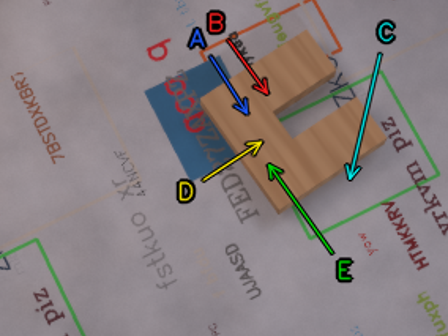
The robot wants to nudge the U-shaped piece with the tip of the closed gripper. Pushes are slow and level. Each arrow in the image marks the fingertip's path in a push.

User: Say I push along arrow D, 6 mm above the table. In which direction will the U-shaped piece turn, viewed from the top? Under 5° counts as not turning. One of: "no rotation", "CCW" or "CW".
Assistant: no rotation
